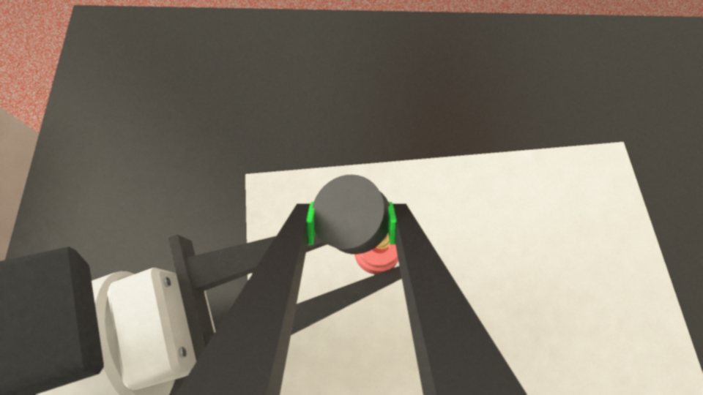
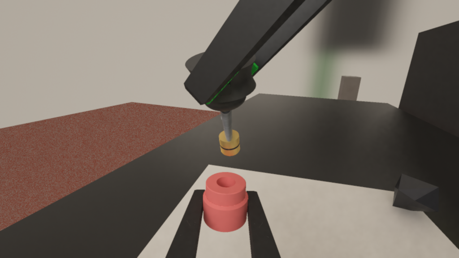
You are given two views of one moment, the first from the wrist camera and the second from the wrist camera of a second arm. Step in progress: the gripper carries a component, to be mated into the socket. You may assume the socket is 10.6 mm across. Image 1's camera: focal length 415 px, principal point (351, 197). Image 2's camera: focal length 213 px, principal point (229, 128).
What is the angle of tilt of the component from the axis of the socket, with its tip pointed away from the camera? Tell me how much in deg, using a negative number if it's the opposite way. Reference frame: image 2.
19
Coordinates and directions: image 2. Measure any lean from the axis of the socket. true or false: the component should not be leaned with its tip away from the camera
true
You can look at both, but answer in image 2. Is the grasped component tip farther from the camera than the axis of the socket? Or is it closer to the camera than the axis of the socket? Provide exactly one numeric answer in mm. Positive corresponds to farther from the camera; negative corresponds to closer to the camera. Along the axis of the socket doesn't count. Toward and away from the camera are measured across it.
-0.6
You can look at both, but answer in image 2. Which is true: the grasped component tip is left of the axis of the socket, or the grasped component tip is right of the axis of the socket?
right
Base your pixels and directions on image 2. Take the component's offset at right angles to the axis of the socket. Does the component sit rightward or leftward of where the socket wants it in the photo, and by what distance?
Rightward, 1.9 mm
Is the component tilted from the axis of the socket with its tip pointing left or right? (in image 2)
right
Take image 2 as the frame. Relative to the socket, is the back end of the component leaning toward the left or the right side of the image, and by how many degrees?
Toward the left side, 6 degrees
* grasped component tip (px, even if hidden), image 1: (382, 238)
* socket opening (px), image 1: (379, 243)
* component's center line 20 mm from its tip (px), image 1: (369, 228)
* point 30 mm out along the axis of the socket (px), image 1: (384, 228)
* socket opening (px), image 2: (225, 181)
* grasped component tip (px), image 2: (230, 149)
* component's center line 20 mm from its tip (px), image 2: (226, 117)
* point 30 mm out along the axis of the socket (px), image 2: (227, 130)
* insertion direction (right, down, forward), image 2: [-0.03, 0.95, 0.32]
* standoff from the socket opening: 19.7 mm
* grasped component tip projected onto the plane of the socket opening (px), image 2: (229, 182)
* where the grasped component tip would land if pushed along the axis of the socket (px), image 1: (379, 246)
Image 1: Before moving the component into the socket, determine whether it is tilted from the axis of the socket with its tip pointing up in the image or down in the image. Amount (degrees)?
0°
